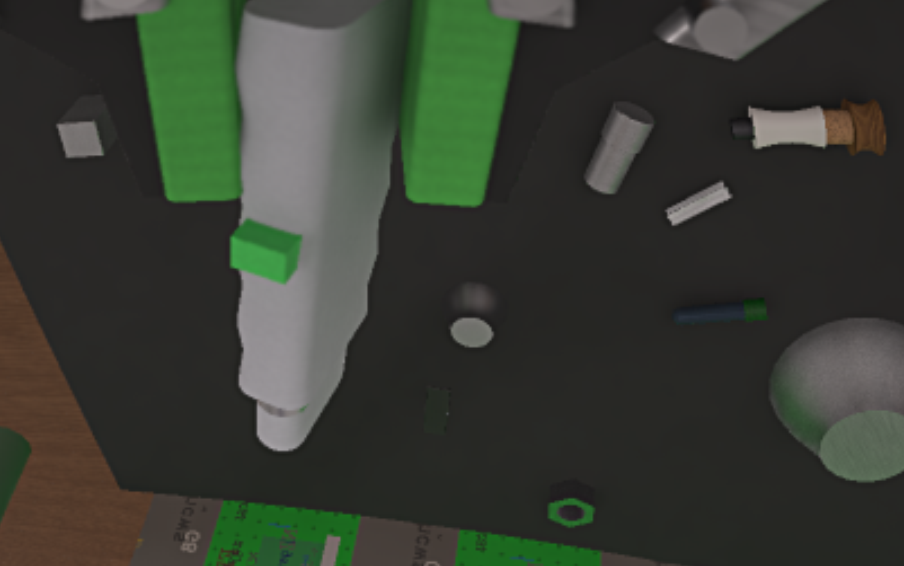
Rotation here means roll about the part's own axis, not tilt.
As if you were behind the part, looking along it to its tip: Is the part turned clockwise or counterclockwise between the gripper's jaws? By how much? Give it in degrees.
clockwise, 24.6 degrees
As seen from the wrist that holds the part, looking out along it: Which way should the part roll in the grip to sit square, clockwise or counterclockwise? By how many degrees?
counterclockwise, 24.6 degrees
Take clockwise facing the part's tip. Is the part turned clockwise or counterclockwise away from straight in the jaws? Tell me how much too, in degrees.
counterclockwise, 24.6 degrees
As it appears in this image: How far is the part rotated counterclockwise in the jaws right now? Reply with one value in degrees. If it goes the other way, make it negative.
-24.6
